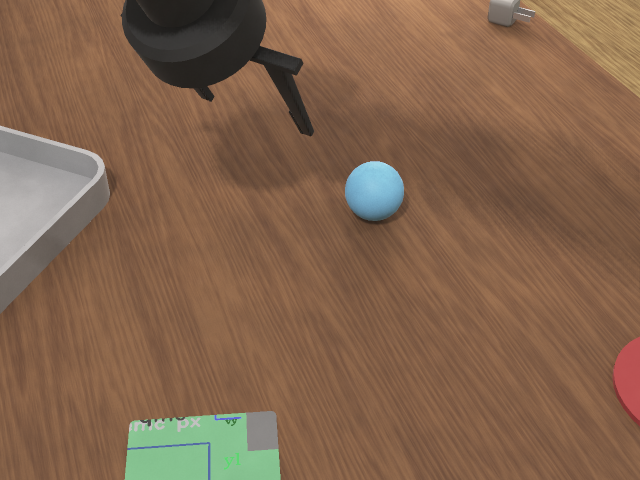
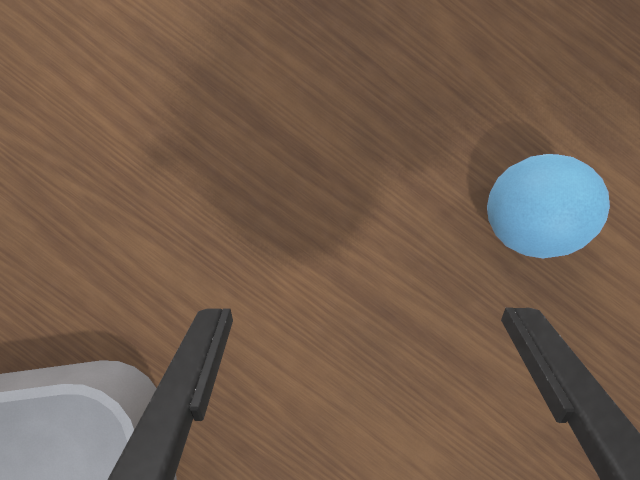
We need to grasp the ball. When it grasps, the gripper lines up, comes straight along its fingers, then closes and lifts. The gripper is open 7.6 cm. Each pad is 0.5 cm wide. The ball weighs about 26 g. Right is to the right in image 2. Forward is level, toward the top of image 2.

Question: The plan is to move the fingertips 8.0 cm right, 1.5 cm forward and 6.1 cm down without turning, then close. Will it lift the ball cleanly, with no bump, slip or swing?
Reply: No.

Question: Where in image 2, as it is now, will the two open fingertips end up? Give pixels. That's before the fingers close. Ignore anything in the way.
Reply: (447, 244) and (621, 243)

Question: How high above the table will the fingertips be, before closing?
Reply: 1.7 cm
